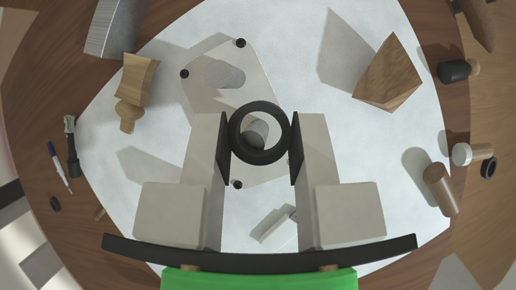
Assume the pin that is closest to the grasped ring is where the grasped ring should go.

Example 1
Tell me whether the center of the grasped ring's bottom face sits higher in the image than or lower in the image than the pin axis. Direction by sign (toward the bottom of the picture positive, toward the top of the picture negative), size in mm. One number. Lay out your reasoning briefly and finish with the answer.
Leading end at (260, 129), pin at (250, 144)
Gap along the axis ≈ 1.3 mm
Pushed straight on, it lands at (261, 129)
Its miss has a component of 15.7 px toward the top of the picture
Scale that way ≈ 2.16 px/mm
Offset = 15.7 / 2.16 = 7.3 mm
=> -7.3
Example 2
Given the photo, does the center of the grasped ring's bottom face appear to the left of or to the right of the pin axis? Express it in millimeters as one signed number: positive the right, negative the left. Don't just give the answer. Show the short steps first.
Leading end at (260, 129), pin at (250, 144)
Gap along the axis ≈ 1.3 mm
Pushed straight on, it lands at (261, 129)
Its miss has a component of 11.1 px to the right
Scale that way ≈ 2.21 px/mm
Offset = 11.1 / 2.21 = 5.0 mm
=> 5.0
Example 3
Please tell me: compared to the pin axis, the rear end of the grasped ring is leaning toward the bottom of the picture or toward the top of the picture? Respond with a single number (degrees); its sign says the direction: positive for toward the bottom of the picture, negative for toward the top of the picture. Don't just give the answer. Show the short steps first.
Leading end at (260, 129)
10 mm back along its center line: (258, 134)
If it were straight, that would be at (258, 134)
The difference has a component of 0.0 px toward the bottom of the picture
At about 2.5 px/mm, that's 0.0 / 2.5 = 0.0 mm
Its rear end leans asin(0.0 / 10) = 0° that way
=> 0
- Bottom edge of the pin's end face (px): (250, 158)
